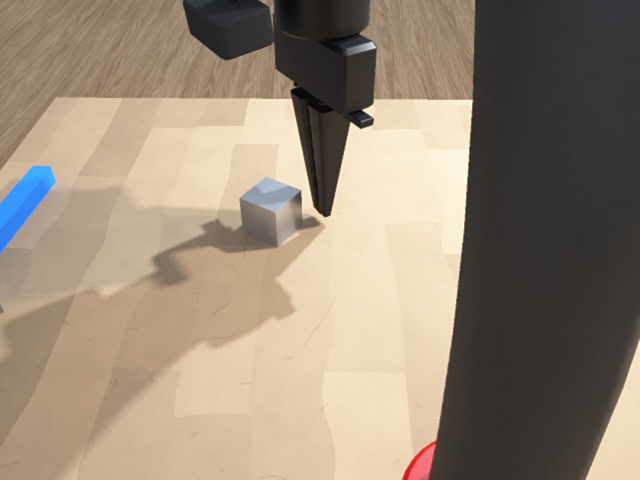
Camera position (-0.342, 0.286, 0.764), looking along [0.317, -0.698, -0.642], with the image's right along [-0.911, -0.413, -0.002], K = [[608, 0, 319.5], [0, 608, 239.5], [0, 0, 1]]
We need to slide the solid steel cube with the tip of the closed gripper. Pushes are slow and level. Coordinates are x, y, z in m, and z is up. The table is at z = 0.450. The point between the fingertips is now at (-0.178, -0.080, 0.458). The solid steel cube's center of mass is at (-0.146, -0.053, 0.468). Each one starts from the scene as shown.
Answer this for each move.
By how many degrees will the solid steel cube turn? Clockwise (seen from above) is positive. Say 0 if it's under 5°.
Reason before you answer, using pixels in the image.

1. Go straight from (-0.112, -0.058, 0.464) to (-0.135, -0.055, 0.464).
Center of mass: (271, 211)
Path: (239, 201) to (261, 210)
The line of the push goes through the center of mass.
That leaves almost no lever to turn it.
Answer: 0

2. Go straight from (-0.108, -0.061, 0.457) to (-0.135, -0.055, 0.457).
Center of mass: (271, 211)
Path: (237, 205) to (261, 217)
The line of the push goes through the center of mass.
That leaves almost no lever to turn it.
Answer: 0
